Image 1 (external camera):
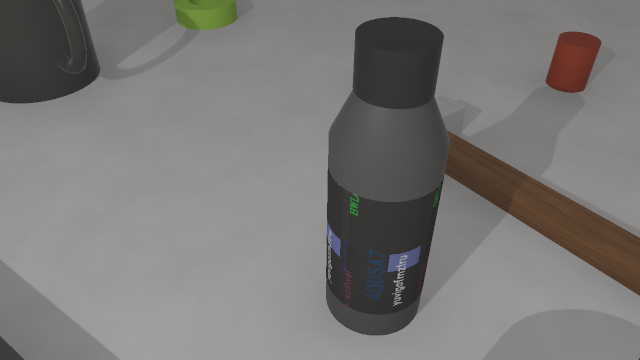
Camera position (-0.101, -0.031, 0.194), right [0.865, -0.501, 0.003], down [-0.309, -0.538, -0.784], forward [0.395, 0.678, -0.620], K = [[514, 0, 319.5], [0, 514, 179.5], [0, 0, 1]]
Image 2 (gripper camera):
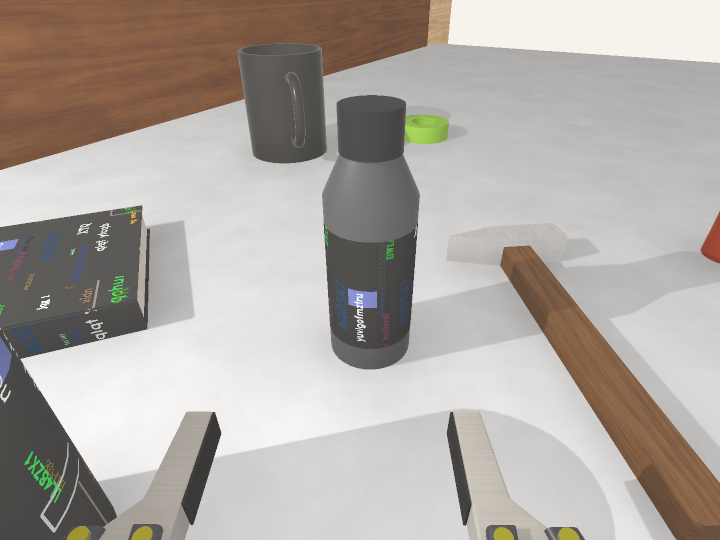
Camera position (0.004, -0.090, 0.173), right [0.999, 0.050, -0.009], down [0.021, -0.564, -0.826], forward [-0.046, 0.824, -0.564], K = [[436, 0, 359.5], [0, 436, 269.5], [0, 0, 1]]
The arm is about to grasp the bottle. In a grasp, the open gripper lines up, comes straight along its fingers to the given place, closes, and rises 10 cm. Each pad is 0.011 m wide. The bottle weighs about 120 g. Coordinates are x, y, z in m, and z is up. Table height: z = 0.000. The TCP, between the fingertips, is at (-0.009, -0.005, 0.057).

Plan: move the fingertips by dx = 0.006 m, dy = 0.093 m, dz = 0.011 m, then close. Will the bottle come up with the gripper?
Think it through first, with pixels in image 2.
Open fingertips: (289, 242) and (441, 242)
Their height above the table: 0.067 m
Way in: clear.
The fingers overlap it by 0.018 m from their tips.
Width at the pads: 0.042 m
Once gripped, the pads press on it about 15° from head-on.
Weight: about 120 g
Center of mass: (370, 256)
The pads can hold that.
Answer: Yes
